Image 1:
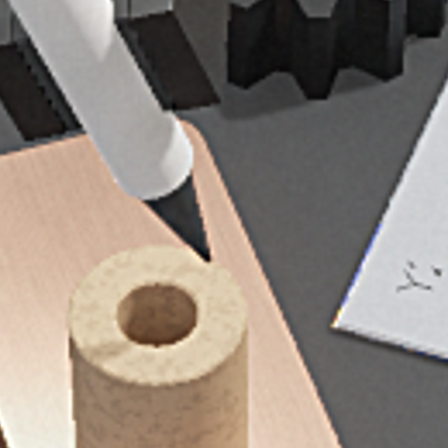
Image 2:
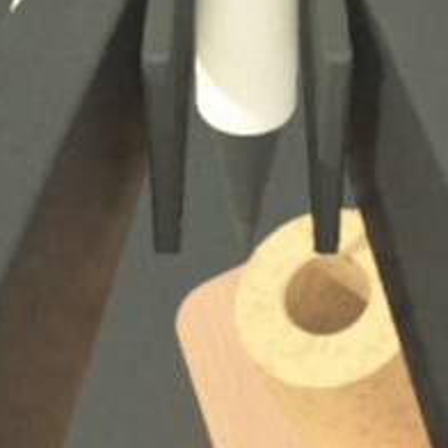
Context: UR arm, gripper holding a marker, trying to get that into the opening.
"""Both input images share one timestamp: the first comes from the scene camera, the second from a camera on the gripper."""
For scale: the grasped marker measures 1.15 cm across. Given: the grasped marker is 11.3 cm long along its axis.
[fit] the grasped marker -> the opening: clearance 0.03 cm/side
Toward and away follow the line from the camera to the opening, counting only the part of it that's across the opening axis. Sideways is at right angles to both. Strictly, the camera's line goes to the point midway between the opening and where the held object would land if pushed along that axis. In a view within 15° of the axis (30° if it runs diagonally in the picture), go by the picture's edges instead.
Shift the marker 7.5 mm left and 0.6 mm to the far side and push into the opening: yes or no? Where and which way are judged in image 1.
No. Swing the marker's top 17° right and 7° to the far side, pivoting on its bottom. Then make that move, and push it straight in.
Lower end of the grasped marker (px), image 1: (208, 259)
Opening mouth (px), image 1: (157, 313)
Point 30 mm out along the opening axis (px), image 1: (153, 177)
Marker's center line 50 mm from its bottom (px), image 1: (98, 67)
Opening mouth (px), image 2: (326, 291)
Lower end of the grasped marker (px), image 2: (246, 248)
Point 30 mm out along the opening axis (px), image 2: (265, 160)
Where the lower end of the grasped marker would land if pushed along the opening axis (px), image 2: (272, 298)
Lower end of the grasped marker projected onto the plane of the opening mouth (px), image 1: (208, 314)
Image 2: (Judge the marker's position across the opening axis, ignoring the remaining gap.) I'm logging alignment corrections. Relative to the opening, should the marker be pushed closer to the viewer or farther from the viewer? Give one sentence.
It should be pushed closer to the viewer.
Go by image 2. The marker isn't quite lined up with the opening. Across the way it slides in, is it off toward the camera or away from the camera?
away
